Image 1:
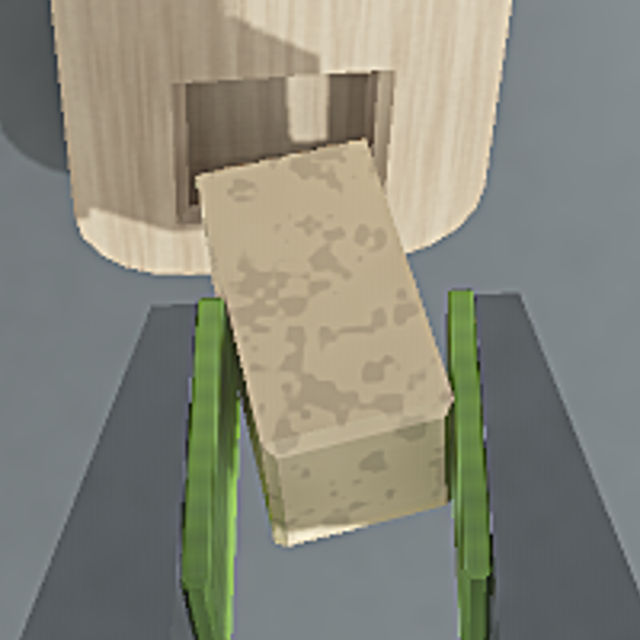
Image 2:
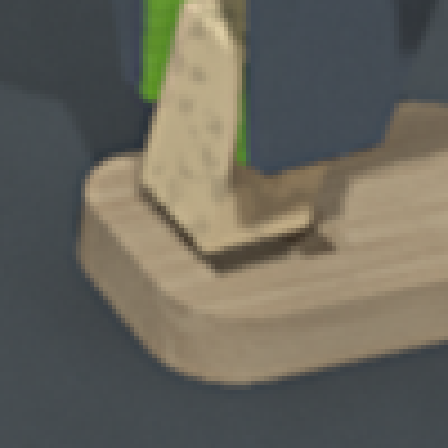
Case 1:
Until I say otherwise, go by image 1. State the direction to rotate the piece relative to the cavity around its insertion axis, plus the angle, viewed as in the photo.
clockwise, 4.6°
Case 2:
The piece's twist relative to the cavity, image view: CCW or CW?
CCW
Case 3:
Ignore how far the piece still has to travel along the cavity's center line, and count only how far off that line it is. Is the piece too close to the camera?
No.
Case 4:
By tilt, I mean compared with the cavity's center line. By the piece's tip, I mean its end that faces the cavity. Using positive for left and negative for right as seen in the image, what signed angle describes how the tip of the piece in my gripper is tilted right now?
7.1°
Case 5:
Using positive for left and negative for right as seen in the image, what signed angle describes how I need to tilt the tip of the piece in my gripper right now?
-7.1°
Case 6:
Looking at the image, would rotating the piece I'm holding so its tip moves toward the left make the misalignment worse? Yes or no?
Yes
